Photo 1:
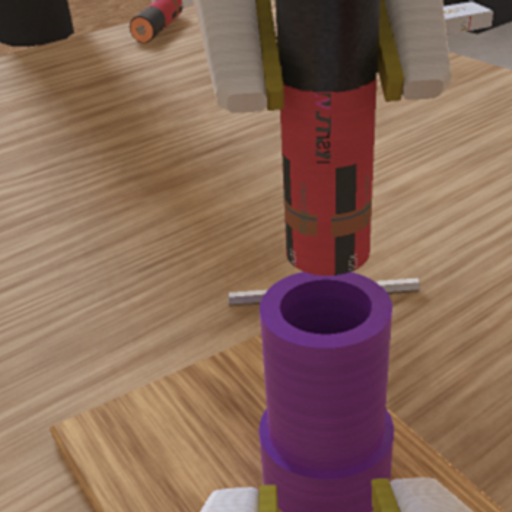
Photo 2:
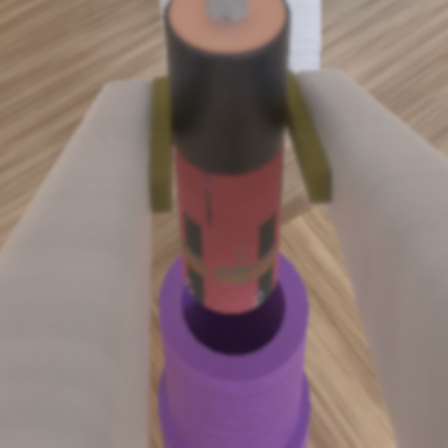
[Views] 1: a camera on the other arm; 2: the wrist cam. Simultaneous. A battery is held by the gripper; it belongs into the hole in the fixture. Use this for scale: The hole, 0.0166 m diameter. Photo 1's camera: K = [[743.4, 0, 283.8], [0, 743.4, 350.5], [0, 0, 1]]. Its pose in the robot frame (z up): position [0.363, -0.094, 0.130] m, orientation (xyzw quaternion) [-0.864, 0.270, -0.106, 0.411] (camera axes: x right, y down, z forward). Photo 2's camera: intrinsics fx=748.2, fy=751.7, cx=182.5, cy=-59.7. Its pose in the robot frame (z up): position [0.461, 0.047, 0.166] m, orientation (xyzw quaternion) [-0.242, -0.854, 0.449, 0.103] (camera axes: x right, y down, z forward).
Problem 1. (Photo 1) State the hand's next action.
It's lined up and straight, so slide it straight in.

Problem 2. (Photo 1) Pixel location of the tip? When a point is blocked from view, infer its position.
(327, 254)

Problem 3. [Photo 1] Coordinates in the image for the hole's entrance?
(325, 305)

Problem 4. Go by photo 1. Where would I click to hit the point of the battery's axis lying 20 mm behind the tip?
(327, 143)

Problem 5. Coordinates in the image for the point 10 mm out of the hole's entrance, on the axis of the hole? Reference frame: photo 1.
(325, 258)

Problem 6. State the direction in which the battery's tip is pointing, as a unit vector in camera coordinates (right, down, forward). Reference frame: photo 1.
[0.04, 0.77, 0.64]

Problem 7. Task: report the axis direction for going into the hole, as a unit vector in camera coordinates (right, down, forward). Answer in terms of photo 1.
[0.04, 0.77, 0.64]

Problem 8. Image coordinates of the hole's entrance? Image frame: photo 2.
(233, 302)

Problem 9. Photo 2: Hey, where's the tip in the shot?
(229, 267)

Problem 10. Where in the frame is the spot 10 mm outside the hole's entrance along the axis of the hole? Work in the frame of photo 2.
(232, 266)

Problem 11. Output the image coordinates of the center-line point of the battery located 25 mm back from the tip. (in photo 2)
(228, 158)

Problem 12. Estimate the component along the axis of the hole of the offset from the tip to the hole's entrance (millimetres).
10.6 mm

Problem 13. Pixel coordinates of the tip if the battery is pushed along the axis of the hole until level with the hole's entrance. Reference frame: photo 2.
(230, 305)

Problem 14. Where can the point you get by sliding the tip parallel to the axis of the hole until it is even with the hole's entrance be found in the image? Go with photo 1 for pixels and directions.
(328, 303)

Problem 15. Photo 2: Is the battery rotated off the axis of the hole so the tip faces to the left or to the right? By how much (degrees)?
0.0°

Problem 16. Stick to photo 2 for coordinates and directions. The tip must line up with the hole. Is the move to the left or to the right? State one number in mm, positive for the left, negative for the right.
-0.5
